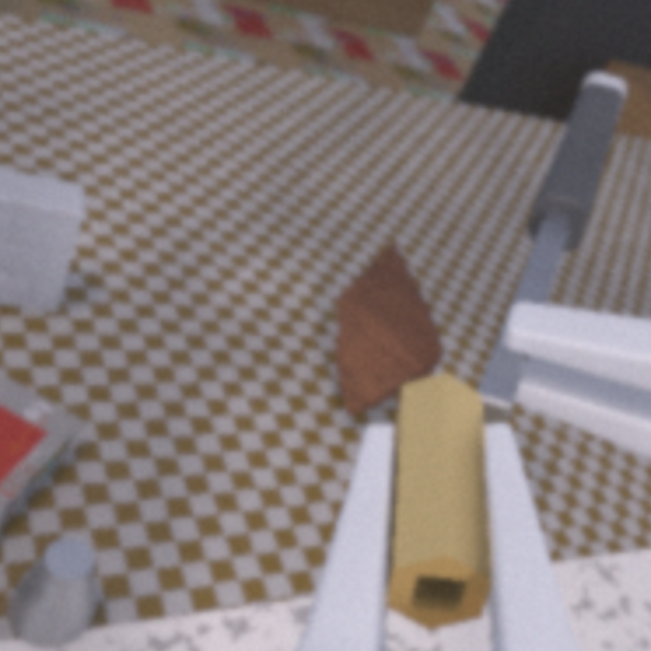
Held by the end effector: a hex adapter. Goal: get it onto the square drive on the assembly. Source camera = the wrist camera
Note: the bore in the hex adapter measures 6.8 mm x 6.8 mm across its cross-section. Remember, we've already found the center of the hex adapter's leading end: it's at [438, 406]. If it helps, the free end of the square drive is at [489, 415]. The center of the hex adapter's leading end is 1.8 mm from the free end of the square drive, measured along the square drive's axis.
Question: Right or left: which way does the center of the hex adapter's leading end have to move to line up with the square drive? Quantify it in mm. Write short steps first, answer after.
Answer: Leading end at [438, 406], square drive at [489, 415]
Gap along the axis ≈ 1.8 mm
Pushed straight on, it lands at [441, 400]
Its miss has a component of 50.1 px left
Scale that way ≈ 5.93 px/mm
Offset = 50.1 / 5.93 = 8.4 mm
Answer: Right, 8.4 mm

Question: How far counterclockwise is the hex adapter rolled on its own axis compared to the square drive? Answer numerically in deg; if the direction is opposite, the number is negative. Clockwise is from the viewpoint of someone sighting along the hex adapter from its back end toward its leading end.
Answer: 1

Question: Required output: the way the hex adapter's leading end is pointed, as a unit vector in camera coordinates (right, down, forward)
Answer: [0.02, -0.54, 0.84]

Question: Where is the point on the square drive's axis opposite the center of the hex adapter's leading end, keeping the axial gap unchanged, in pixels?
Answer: [487, 421]
